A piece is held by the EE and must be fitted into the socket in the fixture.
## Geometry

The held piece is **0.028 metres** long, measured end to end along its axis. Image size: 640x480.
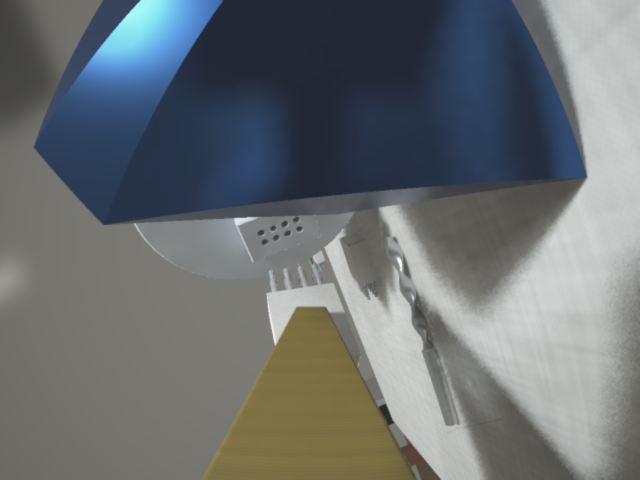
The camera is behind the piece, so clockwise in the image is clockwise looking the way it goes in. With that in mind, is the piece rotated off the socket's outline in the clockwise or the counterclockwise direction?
It's rotated off in the clockwise direction.

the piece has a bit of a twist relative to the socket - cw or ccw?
cw

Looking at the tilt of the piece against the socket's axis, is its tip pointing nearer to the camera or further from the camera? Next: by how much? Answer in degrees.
0.8 degrees nearer

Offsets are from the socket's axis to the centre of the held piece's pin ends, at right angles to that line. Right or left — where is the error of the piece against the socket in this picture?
Left

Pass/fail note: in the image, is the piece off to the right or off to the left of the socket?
Off to the left

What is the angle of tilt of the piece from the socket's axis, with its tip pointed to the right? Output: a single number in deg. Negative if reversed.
4.8

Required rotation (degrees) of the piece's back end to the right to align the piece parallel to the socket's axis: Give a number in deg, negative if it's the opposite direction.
4.8

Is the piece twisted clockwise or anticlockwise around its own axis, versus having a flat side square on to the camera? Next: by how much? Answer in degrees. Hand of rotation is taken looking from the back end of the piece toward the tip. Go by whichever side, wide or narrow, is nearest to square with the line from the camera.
9.8 degrees clockwise
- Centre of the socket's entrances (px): [280, 231]
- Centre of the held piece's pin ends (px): [293, 274]
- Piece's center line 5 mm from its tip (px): [297, 288]
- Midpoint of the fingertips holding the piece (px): [311, 330]
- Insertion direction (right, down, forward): [-0.32, -0.58, 0.75]
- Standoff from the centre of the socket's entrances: 17.8 mm
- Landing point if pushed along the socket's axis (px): [276, 232]
